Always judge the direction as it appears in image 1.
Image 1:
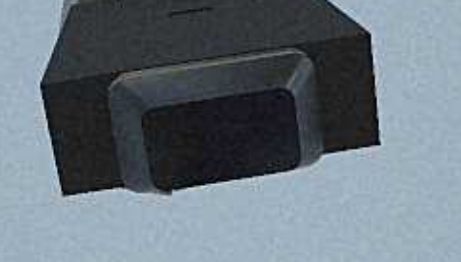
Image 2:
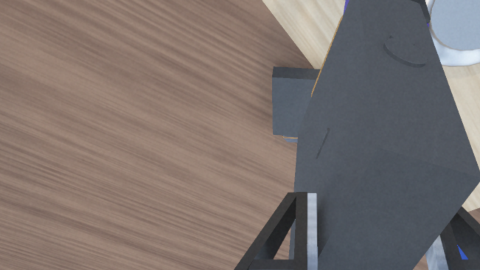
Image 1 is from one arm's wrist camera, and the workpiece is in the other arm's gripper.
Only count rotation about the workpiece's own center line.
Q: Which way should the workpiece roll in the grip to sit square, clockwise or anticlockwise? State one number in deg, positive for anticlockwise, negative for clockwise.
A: -19
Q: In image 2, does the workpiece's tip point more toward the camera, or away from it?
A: Away
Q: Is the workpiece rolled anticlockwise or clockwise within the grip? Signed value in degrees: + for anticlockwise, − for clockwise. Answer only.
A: +19
